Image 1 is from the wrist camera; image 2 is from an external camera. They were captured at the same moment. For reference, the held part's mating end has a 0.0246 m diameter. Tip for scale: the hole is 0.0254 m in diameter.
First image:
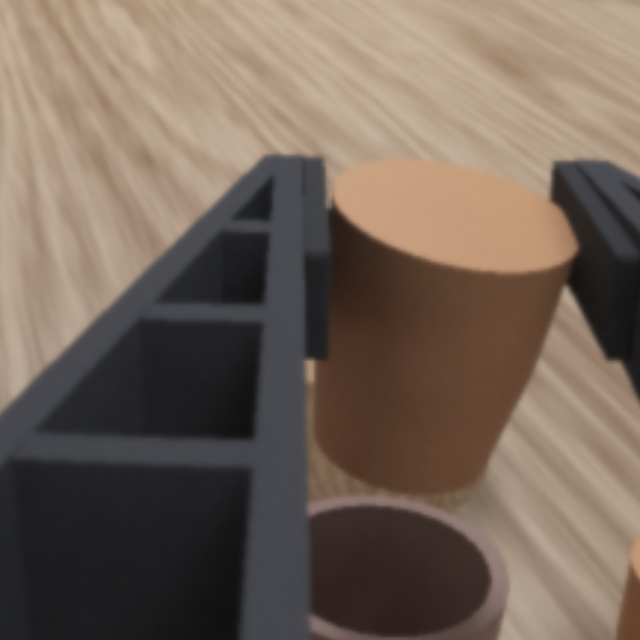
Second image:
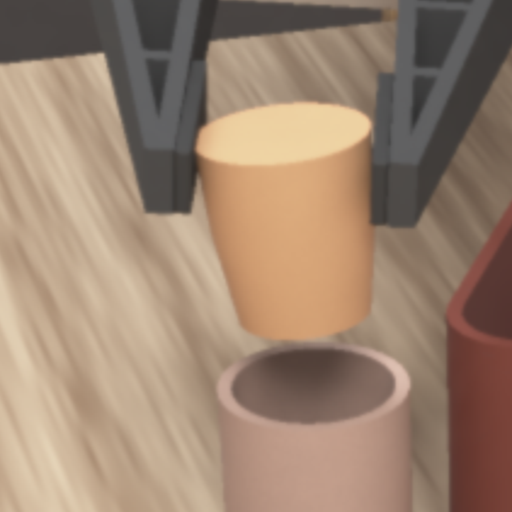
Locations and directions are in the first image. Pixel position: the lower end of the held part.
[400, 440]

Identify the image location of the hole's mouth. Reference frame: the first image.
[383, 566]

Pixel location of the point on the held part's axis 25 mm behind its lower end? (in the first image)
[449, 243]

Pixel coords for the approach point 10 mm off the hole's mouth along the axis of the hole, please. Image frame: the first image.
[393, 495]

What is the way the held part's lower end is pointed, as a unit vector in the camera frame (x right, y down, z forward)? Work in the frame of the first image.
[-0.17, 0.91, 0.38]

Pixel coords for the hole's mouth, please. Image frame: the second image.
[313, 385]

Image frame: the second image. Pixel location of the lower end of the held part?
[305, 312]

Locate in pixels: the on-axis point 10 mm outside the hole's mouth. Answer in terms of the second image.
[311, 327]

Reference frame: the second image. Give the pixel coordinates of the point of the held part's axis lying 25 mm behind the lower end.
[284, 157]

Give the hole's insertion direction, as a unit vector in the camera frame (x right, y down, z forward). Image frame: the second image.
[-0.03, 0.87, 0.50]

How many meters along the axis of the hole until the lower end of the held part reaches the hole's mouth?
0.0147 m

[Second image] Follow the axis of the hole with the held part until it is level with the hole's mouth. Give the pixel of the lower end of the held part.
[309, 398]

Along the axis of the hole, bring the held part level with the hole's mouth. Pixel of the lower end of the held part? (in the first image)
[385, 544]

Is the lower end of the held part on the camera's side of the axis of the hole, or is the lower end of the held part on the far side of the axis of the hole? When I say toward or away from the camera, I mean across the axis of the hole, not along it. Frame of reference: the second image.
camera's side

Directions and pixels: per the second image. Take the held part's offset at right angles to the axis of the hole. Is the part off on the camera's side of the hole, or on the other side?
the camera's side

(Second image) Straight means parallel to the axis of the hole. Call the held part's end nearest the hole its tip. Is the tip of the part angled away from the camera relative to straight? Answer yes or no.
no

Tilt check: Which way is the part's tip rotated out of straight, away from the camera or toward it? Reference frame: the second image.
The tip is rotated 4° toward the camera.
